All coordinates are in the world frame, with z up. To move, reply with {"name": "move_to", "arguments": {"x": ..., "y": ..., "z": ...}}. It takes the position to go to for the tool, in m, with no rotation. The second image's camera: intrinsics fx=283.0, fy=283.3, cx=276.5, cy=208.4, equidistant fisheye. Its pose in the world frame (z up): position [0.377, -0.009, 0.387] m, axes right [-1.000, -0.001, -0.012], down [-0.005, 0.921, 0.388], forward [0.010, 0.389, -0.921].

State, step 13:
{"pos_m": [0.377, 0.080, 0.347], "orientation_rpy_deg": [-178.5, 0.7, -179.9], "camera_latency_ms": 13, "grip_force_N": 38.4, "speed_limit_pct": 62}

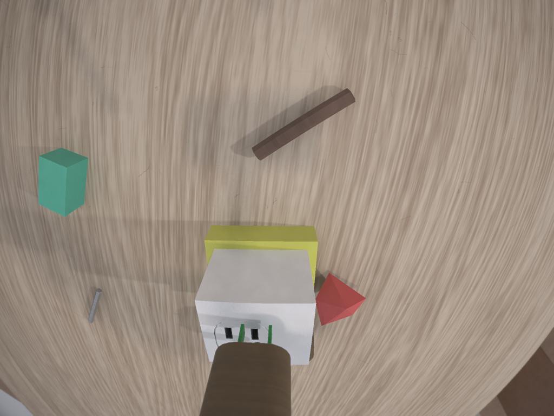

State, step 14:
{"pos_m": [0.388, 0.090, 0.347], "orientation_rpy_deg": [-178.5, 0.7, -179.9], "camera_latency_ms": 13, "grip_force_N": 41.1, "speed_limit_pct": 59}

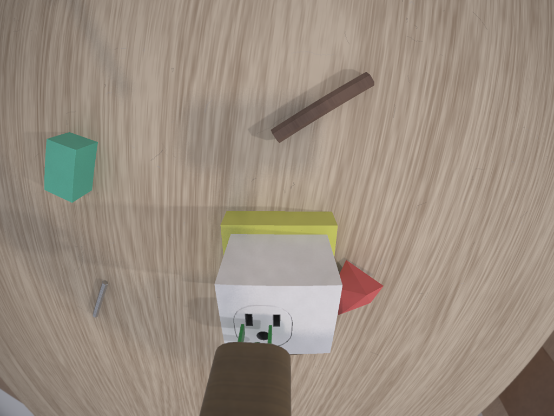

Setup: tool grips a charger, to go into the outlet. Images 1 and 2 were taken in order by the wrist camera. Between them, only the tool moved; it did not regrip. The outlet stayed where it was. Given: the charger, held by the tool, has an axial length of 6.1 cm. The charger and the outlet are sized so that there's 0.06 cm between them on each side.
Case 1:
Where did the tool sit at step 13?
[0.377, 0.080, 0.347]

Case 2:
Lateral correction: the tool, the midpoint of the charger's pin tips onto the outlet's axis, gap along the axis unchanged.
{"name": "move_to", "arguments": {"x": 0.385, "y": 0.087, "z": 0.347}}

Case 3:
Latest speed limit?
59%
